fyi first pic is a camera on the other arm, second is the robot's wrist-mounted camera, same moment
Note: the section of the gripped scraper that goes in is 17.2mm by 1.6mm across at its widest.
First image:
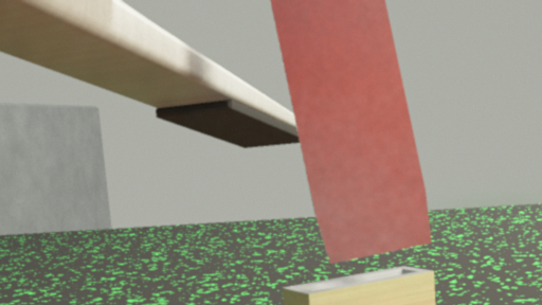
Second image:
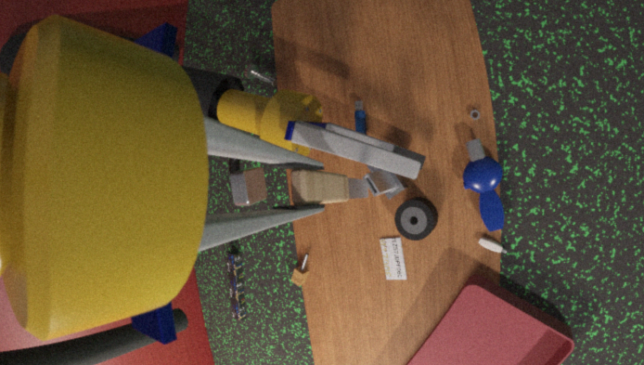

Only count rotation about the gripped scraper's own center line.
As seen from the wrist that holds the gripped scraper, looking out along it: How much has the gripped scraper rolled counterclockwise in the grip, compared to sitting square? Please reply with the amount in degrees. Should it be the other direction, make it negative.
3.0
